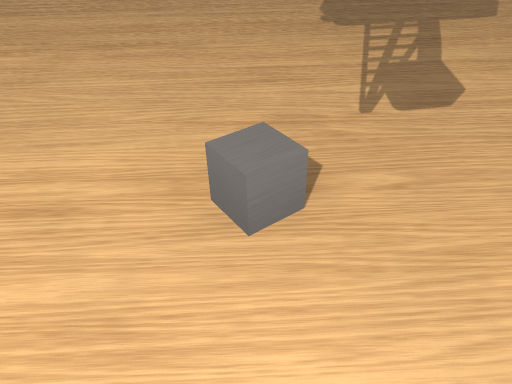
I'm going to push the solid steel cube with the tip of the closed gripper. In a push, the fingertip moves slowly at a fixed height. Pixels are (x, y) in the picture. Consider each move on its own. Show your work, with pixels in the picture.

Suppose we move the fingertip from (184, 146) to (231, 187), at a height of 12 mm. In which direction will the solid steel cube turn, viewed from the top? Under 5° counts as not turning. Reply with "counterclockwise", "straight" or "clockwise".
Center of mass: (256, 176)
Looking along the push, its line passes 11 mm right of the center of mass.
Pushing on the right turns it counterclockwise.
Answer: counterclockwise

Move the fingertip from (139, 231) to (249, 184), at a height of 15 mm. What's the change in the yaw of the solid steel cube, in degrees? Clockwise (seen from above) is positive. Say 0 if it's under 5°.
Center of mass: (256, 176)
The line of the push goes through the center of mass.
That leaves almost no lever to turn it.
Answer: 0

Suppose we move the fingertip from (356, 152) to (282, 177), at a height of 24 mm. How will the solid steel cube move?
Center of mass: (256, 176)
Looking along the push, its line passes 14 mm left of the center of mass.
Pushing on the left turns it clockwise.
Answer: It slides, and turns clockwise by about 30° (seen from above).

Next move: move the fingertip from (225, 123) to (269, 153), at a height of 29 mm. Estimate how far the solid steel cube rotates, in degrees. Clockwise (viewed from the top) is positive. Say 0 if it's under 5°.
Center of mass: (256, 176)
Looking along the push, its line passes 8 mm left of the center of mass.
Pushing on the left turns it clockwise.
Answer: 33

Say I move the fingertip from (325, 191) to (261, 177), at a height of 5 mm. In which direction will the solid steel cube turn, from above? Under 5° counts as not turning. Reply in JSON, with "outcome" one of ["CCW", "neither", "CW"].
Center of mass: (256, 176)
Looking along the push, its line passes 17 mm right of the center of mass.
Pushing on the right turns it counterclockwise.
Answer: {"outcome": "CCW"}
